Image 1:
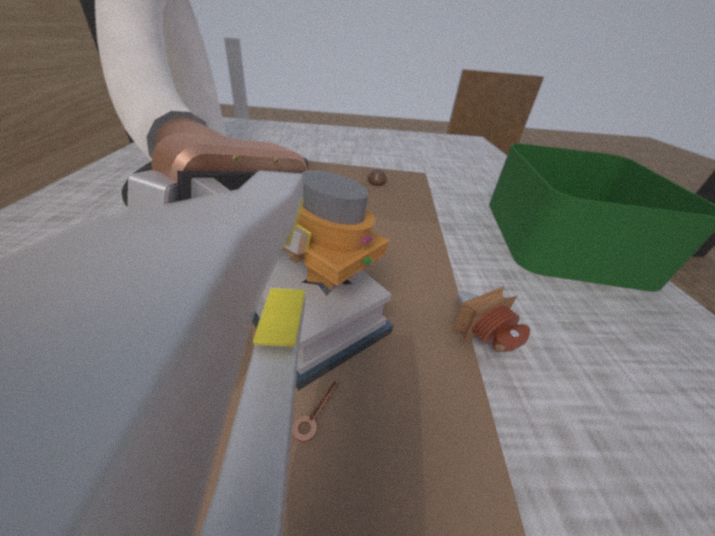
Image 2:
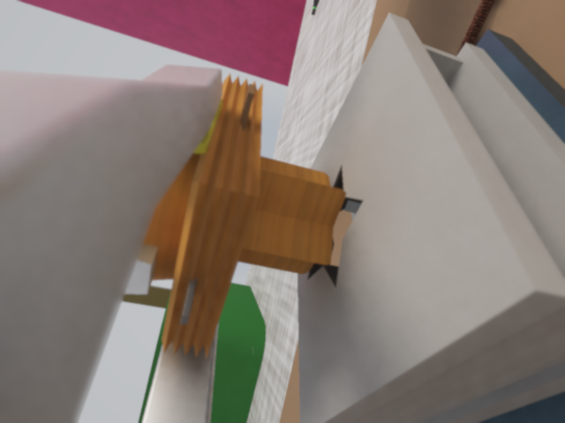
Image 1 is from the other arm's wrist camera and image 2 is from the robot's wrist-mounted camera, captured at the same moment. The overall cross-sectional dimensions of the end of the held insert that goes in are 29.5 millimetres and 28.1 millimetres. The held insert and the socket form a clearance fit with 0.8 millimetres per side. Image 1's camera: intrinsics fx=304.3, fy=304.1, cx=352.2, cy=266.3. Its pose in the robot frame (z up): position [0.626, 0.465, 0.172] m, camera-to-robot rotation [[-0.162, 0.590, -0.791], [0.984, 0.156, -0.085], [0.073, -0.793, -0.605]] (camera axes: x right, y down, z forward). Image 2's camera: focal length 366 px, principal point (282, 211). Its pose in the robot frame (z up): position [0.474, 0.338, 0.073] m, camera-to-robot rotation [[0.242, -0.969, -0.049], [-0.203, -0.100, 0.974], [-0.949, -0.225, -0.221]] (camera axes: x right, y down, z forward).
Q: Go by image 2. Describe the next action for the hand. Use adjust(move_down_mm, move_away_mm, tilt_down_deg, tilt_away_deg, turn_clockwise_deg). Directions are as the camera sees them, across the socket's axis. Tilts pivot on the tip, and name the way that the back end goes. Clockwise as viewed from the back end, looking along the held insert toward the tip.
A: adjust(0.5, -0.1, 0, -1, 11)
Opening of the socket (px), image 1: (327, 277)
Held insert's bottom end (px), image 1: (327, 275)
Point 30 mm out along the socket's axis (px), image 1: (328, 241)
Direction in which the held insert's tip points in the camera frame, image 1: [-0.09, 0.79, 0.60]
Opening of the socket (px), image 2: (330, 228)
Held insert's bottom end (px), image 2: (323, 225)
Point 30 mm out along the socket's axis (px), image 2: (220, 203)
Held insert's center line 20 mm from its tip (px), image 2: (251, 209)
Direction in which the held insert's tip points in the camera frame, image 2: [0.95, 0.22, 0.20]
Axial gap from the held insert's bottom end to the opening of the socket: 2 mm
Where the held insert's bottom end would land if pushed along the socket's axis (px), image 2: (330, 226)
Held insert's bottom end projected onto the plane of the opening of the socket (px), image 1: (327, 278)

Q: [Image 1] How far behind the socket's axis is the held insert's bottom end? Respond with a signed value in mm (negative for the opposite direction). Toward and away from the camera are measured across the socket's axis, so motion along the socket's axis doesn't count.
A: -1

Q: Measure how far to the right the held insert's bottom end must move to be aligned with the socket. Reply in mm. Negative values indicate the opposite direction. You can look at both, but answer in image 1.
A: 0
